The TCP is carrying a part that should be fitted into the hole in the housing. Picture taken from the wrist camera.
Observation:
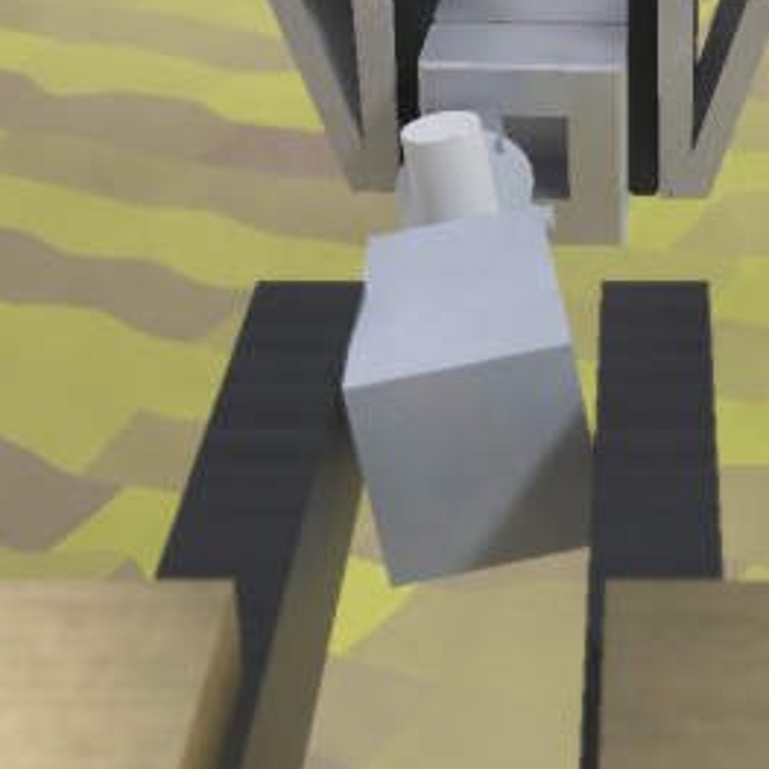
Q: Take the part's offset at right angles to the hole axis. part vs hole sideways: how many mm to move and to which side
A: 4.5 mm, right
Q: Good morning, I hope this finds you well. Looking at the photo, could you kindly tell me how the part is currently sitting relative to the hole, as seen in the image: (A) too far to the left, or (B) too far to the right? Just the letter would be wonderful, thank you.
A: A
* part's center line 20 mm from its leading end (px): [468, 257]
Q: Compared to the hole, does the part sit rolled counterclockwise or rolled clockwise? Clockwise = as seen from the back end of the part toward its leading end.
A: counterclockwise
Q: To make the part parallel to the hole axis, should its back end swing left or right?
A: left
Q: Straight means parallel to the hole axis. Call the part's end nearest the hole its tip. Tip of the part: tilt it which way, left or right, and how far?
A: 7° to the right
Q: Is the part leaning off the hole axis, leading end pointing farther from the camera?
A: yes
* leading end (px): [463, 152]
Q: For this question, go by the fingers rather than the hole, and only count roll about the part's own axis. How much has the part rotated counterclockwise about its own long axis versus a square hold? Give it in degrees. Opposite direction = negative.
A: +10
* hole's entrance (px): [522, 157]
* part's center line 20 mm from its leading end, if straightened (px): [424, 286]
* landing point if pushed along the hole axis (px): [464, 147]
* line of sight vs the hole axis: 27°
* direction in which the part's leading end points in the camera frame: [-0.11, -0.31, 0.95]
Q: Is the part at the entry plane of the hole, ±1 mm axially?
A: yes
